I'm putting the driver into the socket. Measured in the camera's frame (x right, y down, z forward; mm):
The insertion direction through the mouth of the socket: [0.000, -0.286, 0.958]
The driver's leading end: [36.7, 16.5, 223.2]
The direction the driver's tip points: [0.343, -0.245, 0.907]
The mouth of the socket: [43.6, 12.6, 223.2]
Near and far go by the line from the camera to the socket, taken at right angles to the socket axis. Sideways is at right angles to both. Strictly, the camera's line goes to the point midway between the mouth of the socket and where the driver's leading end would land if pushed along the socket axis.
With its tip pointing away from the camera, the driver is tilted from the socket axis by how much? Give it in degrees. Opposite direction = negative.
10.8
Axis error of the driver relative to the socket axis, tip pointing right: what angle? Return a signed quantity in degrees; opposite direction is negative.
17.1
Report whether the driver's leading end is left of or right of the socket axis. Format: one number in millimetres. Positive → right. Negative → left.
-8
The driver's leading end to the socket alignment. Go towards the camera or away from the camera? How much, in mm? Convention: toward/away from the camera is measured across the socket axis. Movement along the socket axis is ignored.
0 mm
